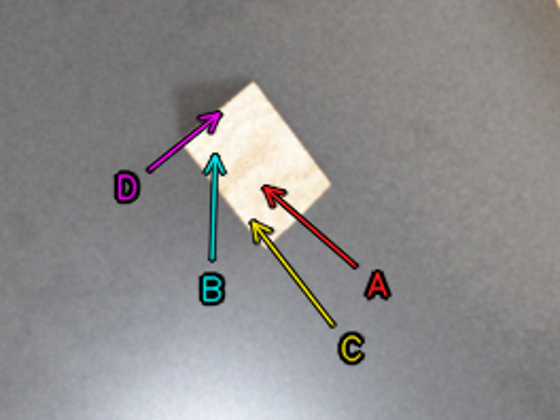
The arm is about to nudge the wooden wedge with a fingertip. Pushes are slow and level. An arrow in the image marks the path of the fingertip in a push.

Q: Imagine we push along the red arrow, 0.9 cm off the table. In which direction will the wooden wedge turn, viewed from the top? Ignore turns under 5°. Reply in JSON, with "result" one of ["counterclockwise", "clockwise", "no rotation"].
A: {"result": "no rotation"}
